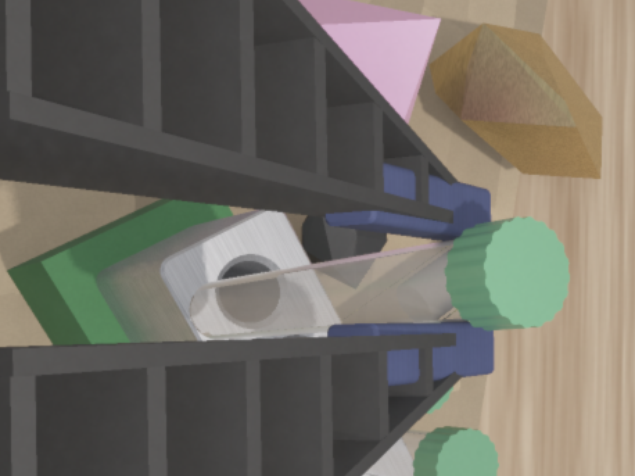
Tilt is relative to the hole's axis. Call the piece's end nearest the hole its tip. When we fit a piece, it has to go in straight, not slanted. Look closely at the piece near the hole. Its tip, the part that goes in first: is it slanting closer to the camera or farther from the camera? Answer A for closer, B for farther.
A
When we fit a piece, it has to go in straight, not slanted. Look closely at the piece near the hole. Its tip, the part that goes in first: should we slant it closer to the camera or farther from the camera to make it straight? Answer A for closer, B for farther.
B
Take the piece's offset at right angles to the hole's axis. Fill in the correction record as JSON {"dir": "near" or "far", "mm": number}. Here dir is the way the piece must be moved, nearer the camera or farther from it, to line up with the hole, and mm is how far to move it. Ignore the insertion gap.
{"dir": "far", "mm": 15.7}
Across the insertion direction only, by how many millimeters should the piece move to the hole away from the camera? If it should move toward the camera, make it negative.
+15.7 mm
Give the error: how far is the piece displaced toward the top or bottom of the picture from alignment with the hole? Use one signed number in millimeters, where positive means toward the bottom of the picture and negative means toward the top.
+3.6 mm
